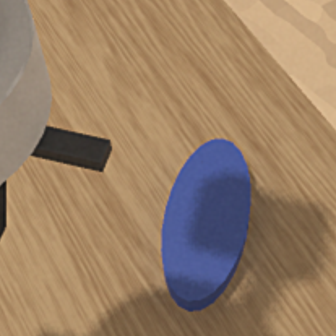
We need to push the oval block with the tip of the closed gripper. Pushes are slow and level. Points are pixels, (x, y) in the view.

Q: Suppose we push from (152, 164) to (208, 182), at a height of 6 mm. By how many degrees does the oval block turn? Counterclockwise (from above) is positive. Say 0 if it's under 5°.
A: -22

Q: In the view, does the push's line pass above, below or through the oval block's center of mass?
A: Above it

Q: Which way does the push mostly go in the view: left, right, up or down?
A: right
